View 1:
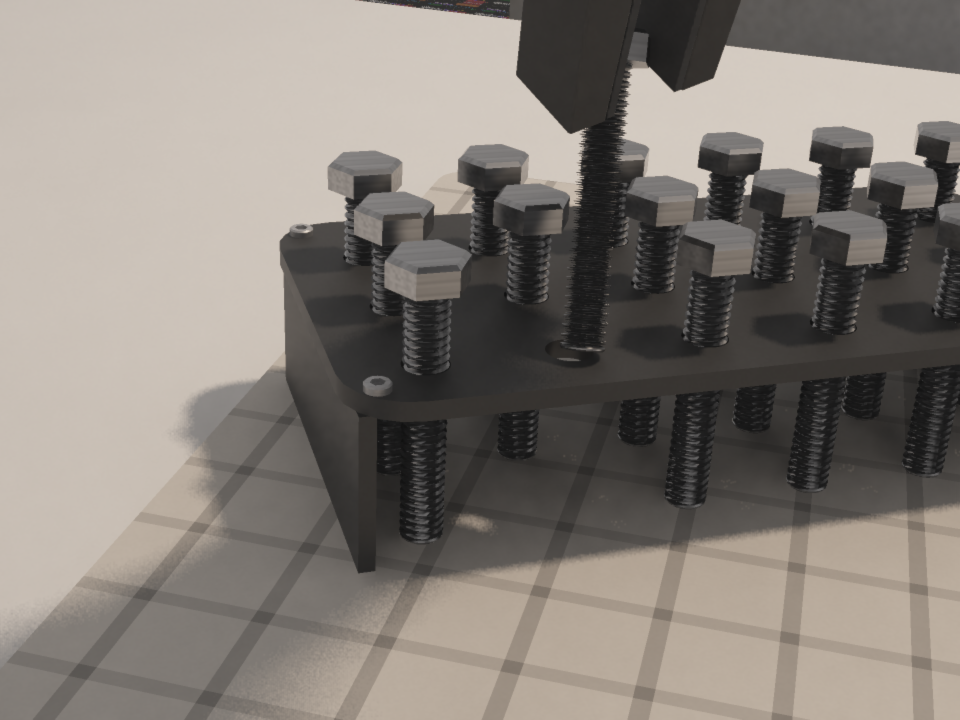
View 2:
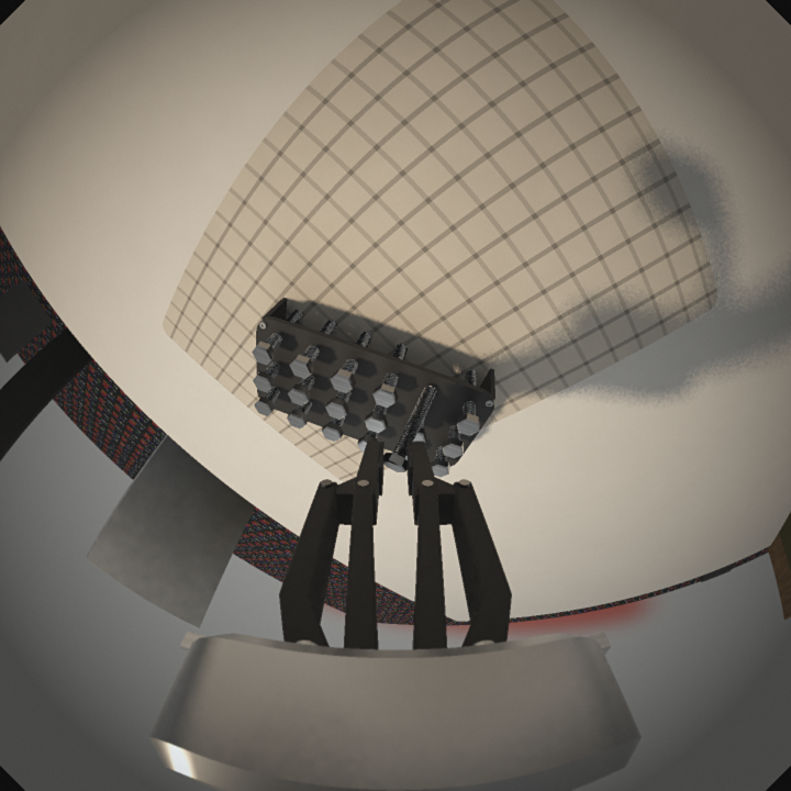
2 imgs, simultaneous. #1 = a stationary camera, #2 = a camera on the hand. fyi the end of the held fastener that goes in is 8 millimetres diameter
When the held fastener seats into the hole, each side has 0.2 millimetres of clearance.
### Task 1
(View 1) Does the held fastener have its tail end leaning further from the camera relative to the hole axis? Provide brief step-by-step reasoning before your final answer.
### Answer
If it were straight, the held fastener would be seen about 64° from end-on
It's seen about 86° from end-on
Its tail end leans 86 - 64 = 22° further from the camera, so its leading end points nearer to the camera
So: Yes

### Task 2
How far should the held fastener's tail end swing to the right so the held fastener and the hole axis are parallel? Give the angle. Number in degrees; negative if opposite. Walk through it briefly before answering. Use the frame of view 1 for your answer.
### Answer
Leading end at [582, 350]
30 mm back along its center line: [599, 171]
If it were straight, that would be at [596, 180]
The difference has a component of 2.5 px to the right
At about 6.15 px/mm, that's 2.5 / 6.15 = 0.4 mm
Its tail end leans asin(0.4 / 30) = 1° that way, so its leading end points to the left
So: -1

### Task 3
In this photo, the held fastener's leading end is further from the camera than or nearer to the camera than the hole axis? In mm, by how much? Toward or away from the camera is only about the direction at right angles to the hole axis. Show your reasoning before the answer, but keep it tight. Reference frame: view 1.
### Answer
View 1: leading end at [582, 350], hole at [569, 350]
View 2: leading end at [431, 389], hole at [431, 391]
Let g be the gap along the axis, d the offset away from view 1's camera, and s the offset to the right in view 1
s ≈ 2.2 mm
In view 1 it looks 0.2 mm out along the axis: 0.9 g + 0.44 d = 0.2
In view 2 it looks -0.4 mm across the axis (right is positive): -0.55 d - 0.84 s = -0.4
Solving: g = 1.5 mm, d = -2.6 mm
So: Nearer, 2.6 mm
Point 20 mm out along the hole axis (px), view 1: [578, 241]
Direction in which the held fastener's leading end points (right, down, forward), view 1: [-0.09, 0.99, 0.08]
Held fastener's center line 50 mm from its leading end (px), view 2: [395, 461]
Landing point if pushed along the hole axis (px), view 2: [431, 387]
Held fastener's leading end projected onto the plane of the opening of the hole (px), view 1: [581, 357]

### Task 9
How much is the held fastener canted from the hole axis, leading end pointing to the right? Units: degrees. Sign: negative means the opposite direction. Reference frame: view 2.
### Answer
+12

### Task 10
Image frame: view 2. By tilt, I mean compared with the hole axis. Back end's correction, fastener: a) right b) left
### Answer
a

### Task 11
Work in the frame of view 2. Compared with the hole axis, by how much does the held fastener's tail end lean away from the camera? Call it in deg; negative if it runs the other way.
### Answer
+18
